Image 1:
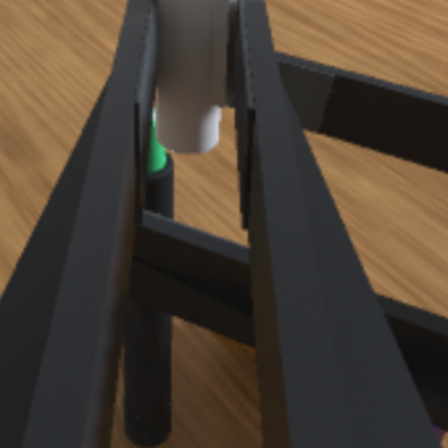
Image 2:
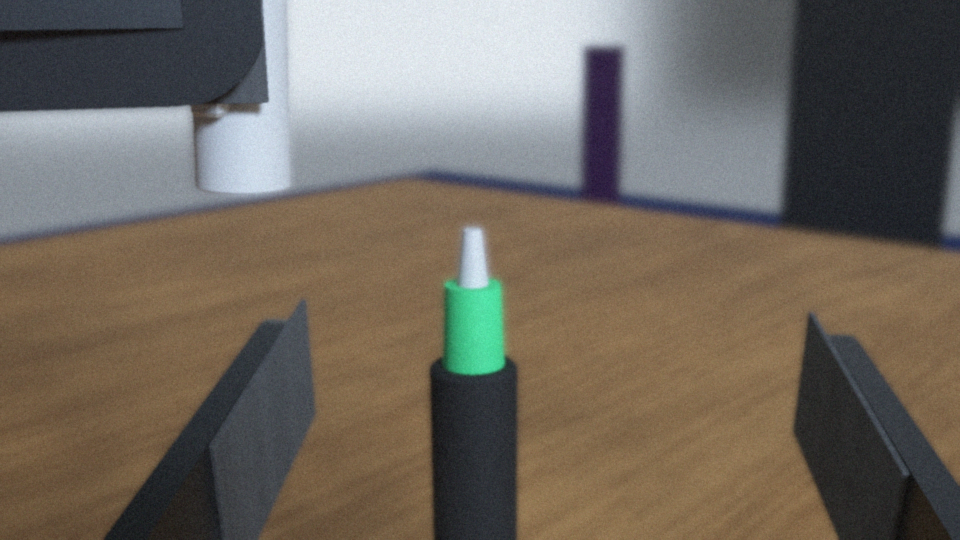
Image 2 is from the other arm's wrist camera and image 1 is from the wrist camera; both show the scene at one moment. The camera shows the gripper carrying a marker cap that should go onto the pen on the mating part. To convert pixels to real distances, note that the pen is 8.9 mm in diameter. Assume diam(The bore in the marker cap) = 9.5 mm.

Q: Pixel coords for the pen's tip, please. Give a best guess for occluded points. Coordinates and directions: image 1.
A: (145, 87)
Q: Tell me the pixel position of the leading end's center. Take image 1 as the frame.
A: (187, 137)
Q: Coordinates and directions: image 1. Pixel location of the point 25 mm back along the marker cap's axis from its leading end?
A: (190, 11)
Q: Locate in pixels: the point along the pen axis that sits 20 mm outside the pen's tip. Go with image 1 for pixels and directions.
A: (145, 6)
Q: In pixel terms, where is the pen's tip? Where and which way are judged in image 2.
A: (471, 229)
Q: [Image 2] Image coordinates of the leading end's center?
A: (243, 187)
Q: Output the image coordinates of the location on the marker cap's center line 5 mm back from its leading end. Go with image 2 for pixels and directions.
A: (242, 146)
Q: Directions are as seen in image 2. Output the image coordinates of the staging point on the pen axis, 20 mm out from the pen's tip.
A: (470, 82)
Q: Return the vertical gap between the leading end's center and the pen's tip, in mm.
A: 8.5 mm
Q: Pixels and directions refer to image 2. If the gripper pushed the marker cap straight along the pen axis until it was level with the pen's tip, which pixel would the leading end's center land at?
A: (248, 255)
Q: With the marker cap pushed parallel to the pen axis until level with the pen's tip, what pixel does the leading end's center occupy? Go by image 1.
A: (186, 175)
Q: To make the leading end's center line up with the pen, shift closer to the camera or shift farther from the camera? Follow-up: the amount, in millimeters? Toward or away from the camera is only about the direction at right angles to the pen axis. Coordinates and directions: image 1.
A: farther, 30.2 mm
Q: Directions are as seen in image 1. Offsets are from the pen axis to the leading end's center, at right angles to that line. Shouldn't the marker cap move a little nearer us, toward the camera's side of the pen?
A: No
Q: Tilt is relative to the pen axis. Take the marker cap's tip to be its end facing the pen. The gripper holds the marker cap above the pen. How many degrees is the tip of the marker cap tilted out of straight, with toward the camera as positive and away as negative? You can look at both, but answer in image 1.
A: +2°
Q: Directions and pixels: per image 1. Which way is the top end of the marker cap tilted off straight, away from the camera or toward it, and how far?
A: Away from the camera, 2 degrees
